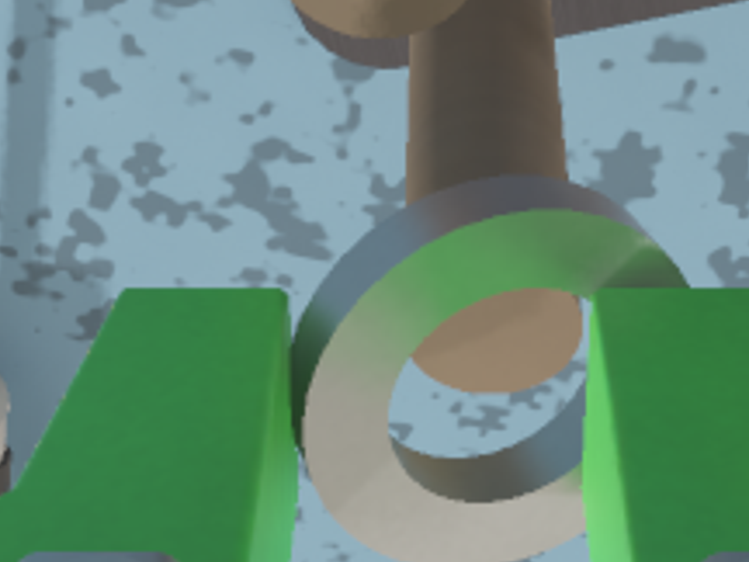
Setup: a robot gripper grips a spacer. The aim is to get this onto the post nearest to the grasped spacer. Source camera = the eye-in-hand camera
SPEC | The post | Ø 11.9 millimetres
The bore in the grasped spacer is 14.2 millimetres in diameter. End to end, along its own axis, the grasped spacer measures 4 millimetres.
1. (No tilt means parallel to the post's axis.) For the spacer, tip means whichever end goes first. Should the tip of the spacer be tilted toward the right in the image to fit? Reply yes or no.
yes

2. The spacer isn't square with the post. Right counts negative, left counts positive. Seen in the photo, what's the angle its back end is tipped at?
-19°

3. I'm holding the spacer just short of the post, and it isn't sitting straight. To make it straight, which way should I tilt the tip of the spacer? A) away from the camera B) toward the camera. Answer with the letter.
B

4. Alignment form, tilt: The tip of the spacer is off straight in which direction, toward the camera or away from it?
The tip is off straight by 9° away from the camera.

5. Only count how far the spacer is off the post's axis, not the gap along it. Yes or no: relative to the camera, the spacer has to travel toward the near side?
No

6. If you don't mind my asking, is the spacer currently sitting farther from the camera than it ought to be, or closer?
closer
